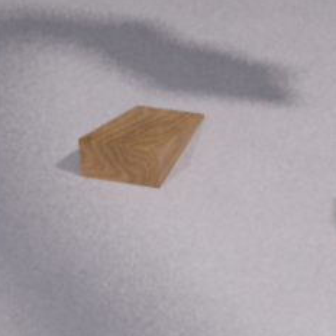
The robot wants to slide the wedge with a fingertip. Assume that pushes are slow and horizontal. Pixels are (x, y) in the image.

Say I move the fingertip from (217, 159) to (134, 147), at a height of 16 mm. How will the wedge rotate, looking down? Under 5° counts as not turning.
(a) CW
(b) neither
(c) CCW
a
